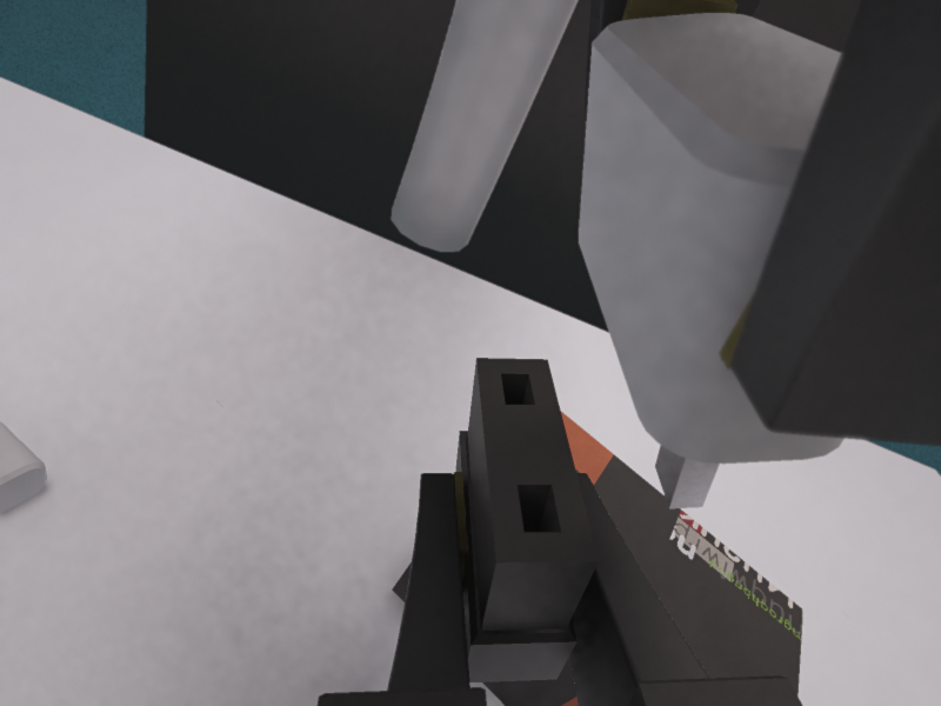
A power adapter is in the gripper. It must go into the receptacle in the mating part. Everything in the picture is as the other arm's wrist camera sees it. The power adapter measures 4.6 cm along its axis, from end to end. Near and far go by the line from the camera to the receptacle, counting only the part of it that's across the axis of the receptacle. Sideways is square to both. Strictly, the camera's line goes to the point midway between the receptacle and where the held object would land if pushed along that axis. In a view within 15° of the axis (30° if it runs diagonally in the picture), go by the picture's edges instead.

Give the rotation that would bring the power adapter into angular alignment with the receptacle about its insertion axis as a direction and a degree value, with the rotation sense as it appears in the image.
anticlockwise 3 deg
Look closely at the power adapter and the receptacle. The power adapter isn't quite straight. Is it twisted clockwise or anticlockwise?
clockwise
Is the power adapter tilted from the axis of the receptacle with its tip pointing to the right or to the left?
right
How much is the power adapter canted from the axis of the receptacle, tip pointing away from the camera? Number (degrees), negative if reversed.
4
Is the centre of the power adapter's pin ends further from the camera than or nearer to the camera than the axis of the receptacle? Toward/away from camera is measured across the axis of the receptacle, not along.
further
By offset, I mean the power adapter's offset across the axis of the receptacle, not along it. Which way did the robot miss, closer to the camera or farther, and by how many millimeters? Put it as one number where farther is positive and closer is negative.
+7.4 mm
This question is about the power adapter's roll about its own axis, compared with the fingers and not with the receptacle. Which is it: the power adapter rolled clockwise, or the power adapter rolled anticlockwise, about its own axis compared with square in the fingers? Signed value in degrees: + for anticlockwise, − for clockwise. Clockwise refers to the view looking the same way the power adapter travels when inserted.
0
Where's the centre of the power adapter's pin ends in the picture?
[653, 422]
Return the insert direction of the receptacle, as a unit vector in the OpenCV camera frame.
[-0.08, 0.75, 0.65]
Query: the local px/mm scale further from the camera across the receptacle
5.2
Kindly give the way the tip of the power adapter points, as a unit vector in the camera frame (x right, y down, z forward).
[0.07, 0.75, 0.66]
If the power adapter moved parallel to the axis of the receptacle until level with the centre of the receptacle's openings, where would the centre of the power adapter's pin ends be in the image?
[642, 445]
